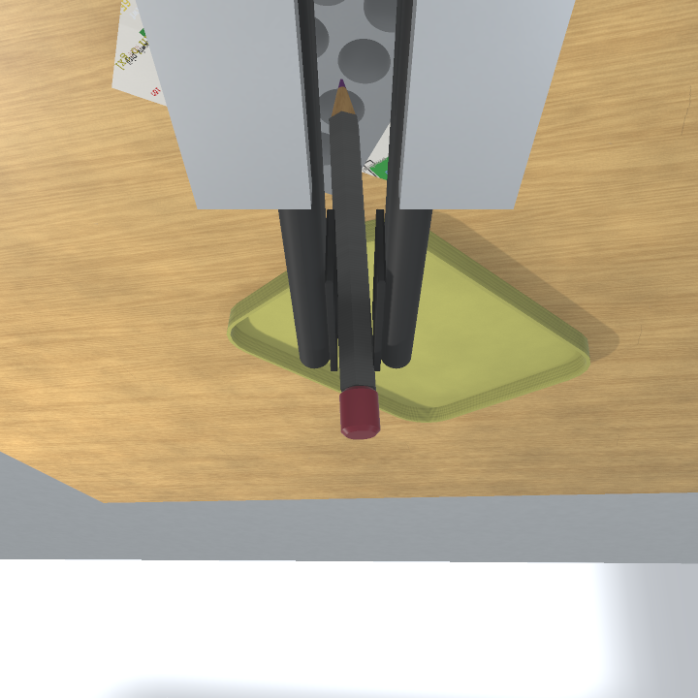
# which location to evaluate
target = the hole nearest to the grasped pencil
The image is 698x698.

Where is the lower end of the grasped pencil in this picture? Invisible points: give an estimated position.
(341, 80)
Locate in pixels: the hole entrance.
(364, 61)
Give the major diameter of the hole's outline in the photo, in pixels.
53 px
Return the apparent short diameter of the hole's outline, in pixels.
45 px
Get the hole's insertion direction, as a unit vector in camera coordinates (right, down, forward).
[0.06, -0.88, 0.47]
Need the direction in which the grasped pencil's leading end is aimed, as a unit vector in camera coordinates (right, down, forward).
[-0.05, -0.91, 0.40]
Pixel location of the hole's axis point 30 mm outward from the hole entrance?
(358, 137)
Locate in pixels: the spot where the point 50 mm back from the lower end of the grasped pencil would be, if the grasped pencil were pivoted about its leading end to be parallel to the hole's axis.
(327, 221)
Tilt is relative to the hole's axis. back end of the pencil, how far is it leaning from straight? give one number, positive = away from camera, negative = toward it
+4.2°
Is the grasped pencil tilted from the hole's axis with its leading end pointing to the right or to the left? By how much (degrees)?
Left, 6.4°
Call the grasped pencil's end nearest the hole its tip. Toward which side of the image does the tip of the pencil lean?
Left
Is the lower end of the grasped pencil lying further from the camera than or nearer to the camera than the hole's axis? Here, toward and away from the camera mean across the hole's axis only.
Nearer
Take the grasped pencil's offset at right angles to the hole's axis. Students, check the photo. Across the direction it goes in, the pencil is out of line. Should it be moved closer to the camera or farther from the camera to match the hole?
Farther
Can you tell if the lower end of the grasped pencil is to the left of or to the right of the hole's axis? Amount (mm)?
Left, 5.9 mm
